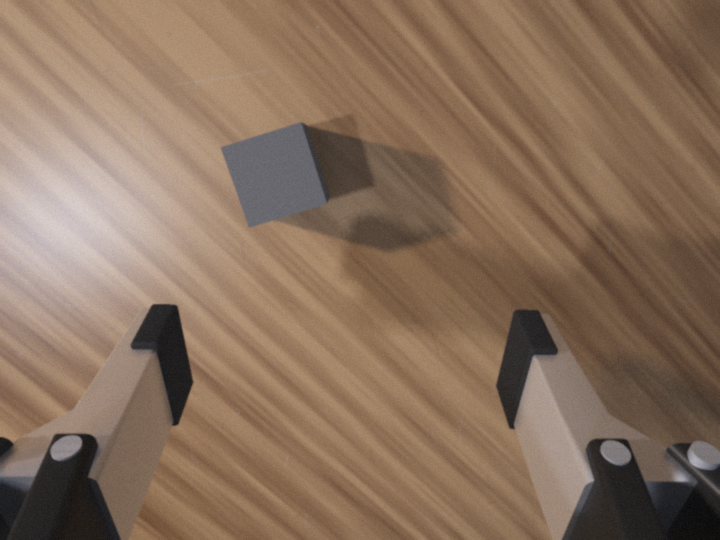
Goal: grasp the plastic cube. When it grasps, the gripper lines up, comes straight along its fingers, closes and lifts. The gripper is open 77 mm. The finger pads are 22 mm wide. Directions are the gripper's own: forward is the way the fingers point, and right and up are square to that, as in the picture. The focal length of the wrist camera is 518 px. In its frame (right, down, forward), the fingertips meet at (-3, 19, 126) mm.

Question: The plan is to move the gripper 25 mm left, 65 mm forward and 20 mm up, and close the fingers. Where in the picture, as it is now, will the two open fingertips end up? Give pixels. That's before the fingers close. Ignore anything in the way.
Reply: (153, 163) and (391, 168)

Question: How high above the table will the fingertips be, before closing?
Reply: 20 mm

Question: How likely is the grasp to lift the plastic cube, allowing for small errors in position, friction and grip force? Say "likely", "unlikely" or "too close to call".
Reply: likely
